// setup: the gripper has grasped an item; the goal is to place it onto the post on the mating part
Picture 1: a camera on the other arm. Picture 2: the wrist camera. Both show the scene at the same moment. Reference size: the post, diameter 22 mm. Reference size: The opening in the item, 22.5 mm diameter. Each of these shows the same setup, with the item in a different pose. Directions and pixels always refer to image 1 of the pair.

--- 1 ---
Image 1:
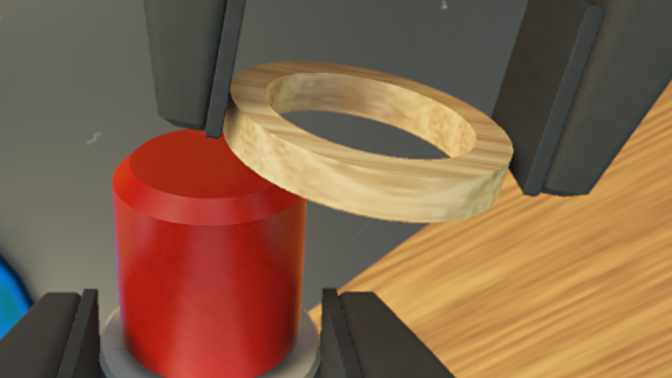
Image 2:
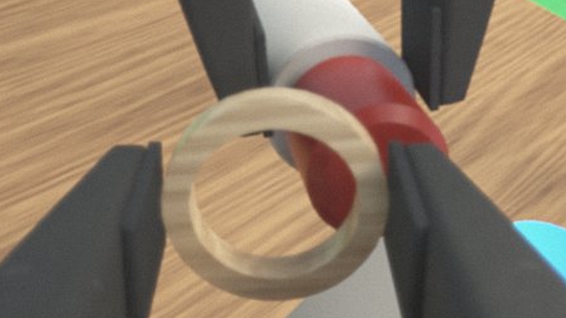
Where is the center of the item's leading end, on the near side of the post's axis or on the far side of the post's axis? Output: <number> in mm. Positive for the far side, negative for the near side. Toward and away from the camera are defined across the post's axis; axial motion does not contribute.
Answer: -2

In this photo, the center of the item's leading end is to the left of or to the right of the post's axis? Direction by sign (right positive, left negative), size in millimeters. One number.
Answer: 16

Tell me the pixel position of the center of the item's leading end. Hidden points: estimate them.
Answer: x=358, y=152

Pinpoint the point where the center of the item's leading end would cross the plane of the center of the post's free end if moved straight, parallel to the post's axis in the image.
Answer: x=357, y=172

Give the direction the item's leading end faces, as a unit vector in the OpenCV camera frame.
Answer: [-0.16, 0.91, 0.38]

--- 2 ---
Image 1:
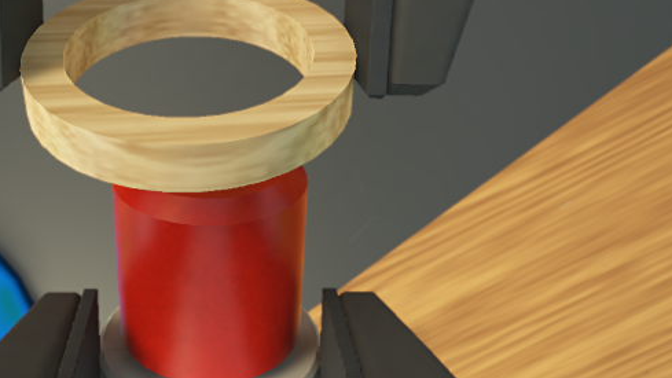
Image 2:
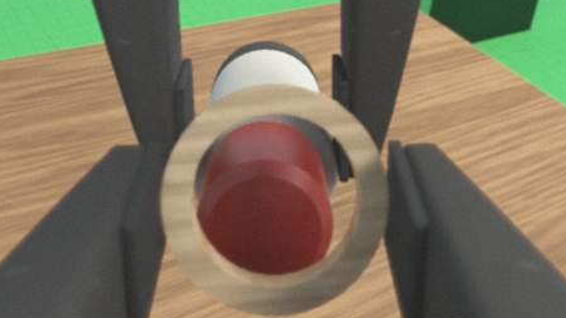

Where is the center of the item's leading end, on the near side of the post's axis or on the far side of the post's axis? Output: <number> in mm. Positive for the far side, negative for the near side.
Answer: -12

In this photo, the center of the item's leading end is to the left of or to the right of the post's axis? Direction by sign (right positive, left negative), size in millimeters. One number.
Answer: -2

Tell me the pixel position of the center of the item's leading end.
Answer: x=190, y=93

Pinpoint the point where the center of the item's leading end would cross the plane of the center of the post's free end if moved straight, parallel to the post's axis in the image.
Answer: x=191, y=211

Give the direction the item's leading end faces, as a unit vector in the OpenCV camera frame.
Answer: [0.01, 0.83, 0.56]

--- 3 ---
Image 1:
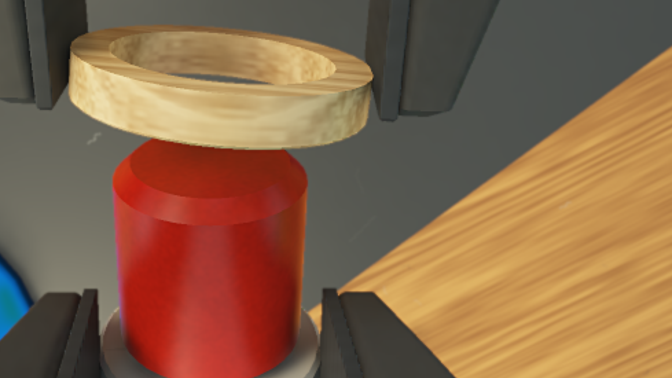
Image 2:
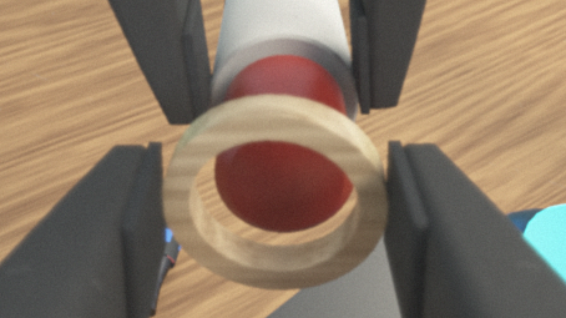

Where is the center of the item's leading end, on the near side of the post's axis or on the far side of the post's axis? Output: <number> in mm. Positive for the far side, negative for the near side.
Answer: -6

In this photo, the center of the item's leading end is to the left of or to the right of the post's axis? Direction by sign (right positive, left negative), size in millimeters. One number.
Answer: 1

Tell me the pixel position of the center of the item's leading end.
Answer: x=218, y=101

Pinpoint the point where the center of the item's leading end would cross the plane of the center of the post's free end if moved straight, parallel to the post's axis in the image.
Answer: x=217, y=184

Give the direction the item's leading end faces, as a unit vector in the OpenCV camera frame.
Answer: [-0.09, 0.95, 0.29]

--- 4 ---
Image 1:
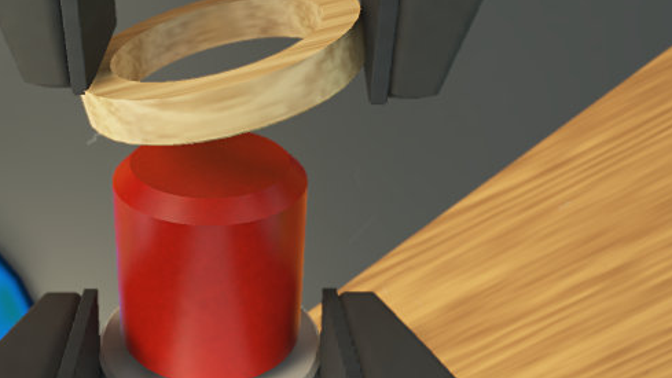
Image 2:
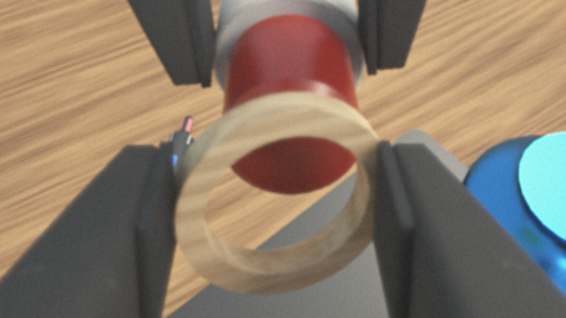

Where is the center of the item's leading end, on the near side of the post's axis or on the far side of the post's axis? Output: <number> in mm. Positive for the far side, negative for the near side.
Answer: -2

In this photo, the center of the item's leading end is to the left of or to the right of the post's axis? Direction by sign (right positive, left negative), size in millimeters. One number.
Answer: 2

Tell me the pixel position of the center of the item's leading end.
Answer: x=226, y=78

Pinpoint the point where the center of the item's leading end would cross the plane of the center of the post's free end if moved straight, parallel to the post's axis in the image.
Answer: x=225, y=167

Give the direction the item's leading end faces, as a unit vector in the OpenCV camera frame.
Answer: [0.24, 0.88, 0.40]

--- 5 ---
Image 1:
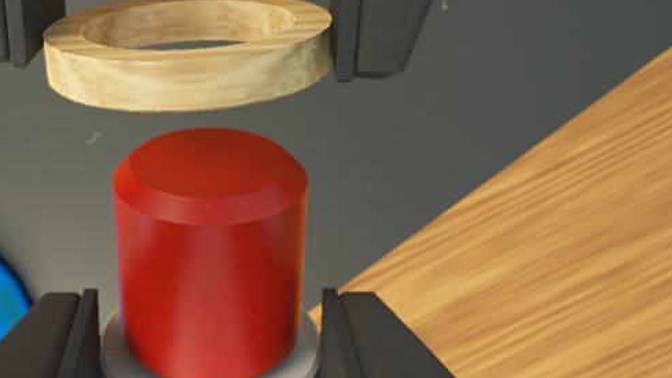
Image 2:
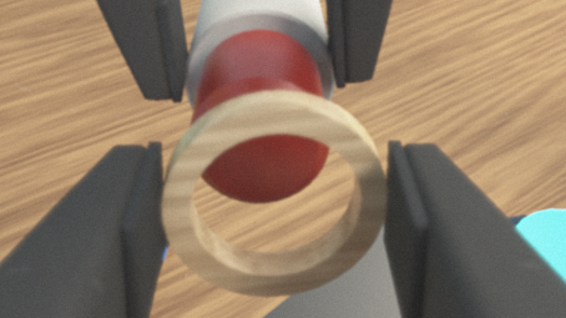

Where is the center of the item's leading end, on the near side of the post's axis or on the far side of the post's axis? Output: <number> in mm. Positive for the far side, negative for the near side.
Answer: 0

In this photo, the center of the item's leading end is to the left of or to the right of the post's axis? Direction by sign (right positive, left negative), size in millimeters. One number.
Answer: -2

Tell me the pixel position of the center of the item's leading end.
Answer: x=190, y=66

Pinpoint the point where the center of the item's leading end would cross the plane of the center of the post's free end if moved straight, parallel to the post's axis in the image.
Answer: x=191, y=161

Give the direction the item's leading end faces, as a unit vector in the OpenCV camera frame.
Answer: [0.05, 0.94, 0.34]
